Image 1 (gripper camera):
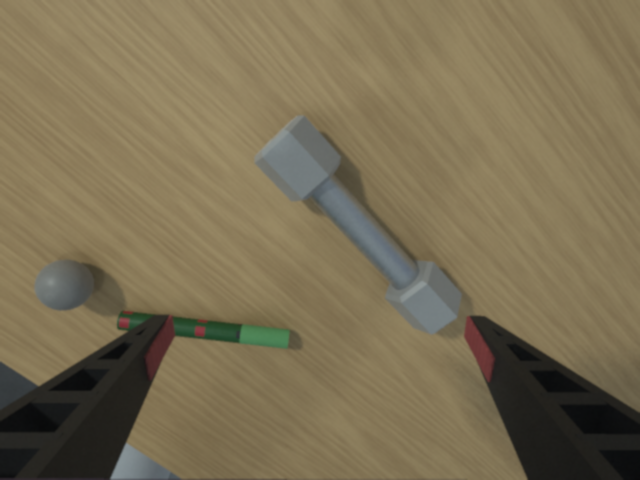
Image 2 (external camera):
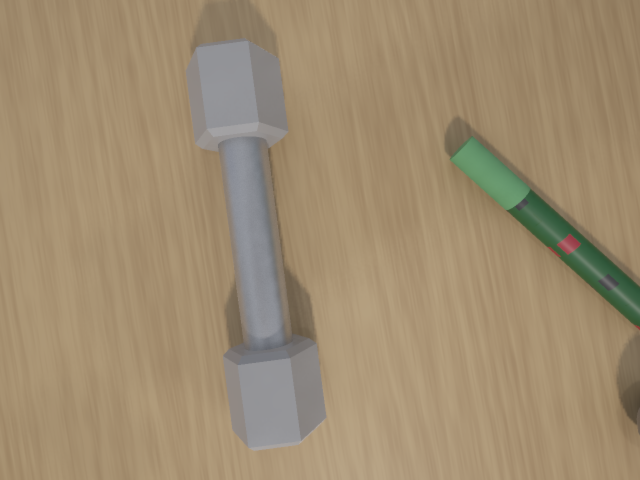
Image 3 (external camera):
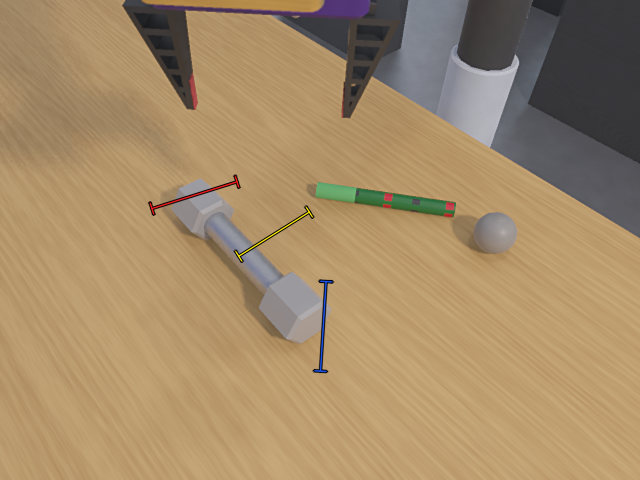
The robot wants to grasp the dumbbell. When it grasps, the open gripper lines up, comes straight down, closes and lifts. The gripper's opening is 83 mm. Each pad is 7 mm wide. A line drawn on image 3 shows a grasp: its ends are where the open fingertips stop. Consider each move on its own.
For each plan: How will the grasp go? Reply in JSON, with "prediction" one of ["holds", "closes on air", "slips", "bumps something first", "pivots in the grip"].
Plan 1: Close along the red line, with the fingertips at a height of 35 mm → {"prediction": "slips"}
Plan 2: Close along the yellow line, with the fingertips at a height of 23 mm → {"prediction": "bumps something first"}
